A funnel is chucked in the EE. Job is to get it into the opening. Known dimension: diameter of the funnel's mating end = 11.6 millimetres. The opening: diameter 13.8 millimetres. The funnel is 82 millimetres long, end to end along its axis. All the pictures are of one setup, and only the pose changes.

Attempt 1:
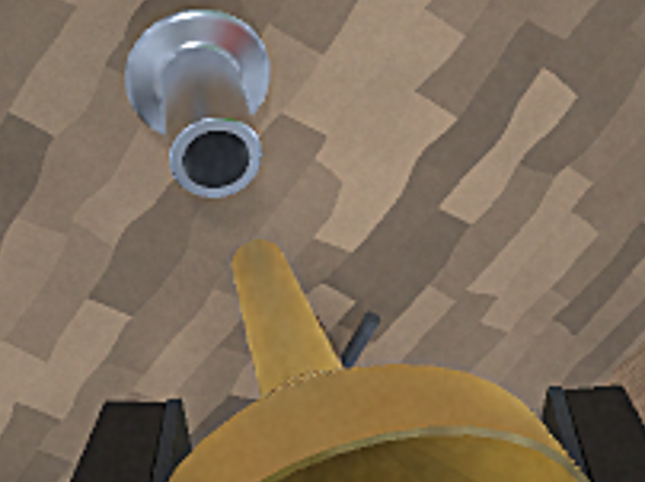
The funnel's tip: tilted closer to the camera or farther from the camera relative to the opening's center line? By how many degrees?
farther, 16°
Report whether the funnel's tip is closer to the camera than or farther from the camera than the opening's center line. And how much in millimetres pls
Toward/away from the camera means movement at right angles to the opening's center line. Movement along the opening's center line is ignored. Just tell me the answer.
farther, 3 mm
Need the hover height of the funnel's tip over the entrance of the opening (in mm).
31 mm

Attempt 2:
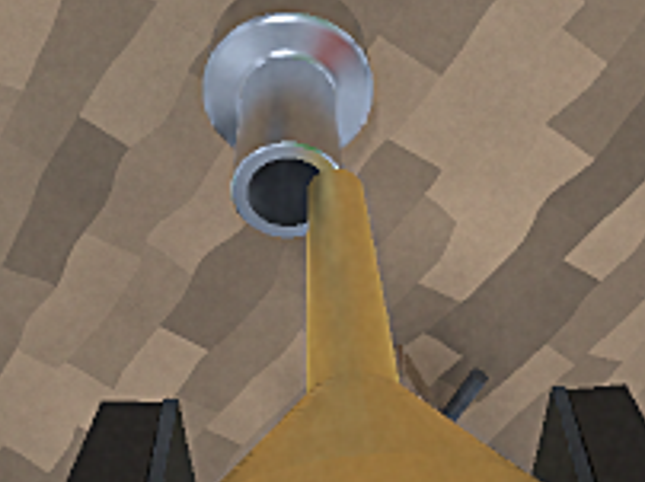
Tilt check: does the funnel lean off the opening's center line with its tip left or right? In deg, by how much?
0°
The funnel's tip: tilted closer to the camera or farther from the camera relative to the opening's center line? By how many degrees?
0°
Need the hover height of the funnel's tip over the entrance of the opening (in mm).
0 mm

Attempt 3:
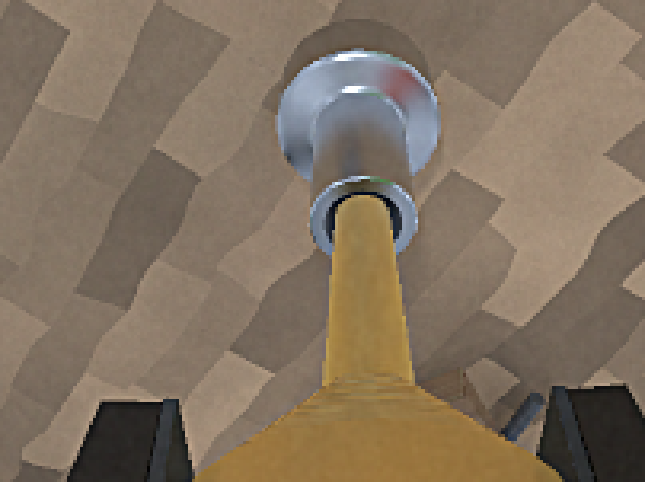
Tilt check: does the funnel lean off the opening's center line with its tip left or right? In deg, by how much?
0°
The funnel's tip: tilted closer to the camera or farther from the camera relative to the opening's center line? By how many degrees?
farther, 4°
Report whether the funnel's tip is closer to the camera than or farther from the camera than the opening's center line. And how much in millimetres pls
closer, 3 mm
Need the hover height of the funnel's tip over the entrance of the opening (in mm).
3 mm

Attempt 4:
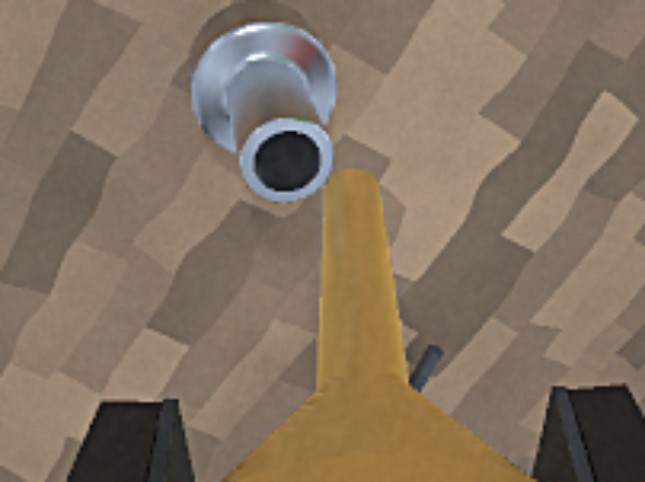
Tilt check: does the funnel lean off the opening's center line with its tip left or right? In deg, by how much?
right, 11°
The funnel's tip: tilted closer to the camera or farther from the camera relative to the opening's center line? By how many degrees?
closer, 1°
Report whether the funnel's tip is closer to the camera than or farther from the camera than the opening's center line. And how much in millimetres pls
closer, 6 mm
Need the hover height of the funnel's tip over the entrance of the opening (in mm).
28 mm

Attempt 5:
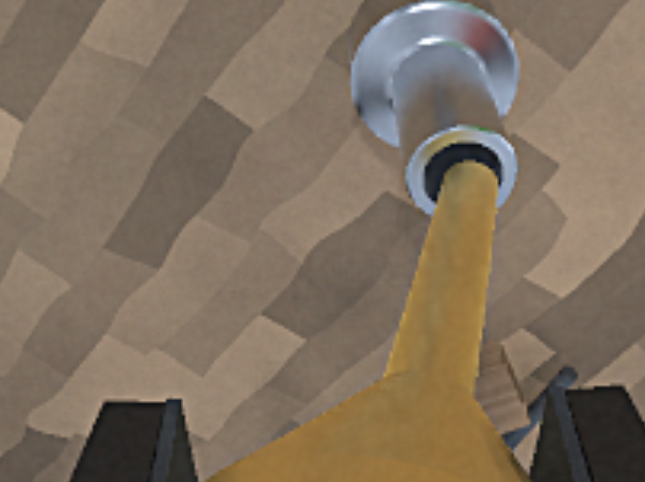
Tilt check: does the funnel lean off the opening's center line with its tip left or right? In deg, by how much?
right, 15°
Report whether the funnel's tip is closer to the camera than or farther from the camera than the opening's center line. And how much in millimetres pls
0 mm
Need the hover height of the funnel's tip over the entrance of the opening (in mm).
2 mm

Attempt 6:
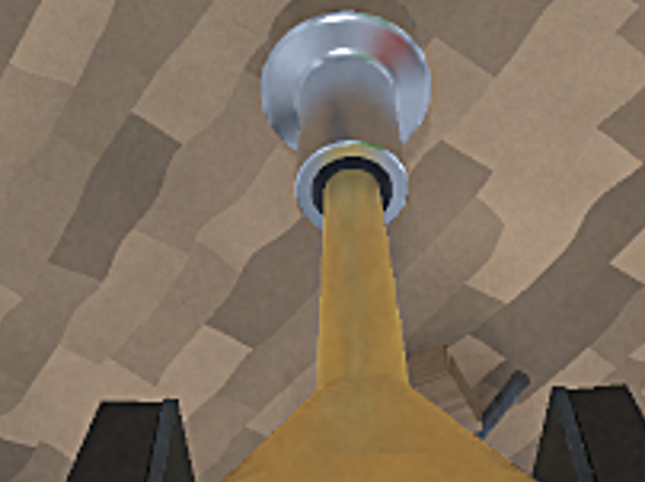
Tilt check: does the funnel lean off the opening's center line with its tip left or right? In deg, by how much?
0°
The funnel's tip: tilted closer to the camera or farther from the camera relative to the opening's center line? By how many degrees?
0°
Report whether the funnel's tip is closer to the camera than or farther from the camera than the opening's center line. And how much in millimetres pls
0 mm
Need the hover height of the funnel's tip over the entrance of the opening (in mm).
0 mm

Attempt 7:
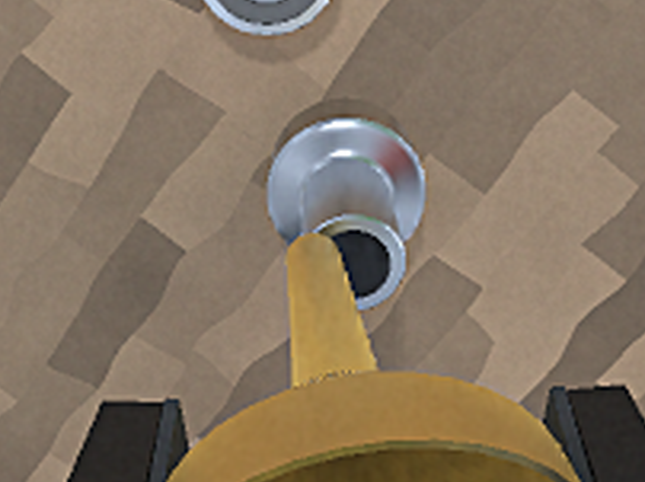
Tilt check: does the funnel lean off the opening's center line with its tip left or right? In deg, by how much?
left, 5°
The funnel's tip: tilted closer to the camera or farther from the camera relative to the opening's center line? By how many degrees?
0°
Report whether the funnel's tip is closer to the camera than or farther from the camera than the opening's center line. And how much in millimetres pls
closer, 3 mm
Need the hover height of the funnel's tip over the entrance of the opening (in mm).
4 mm
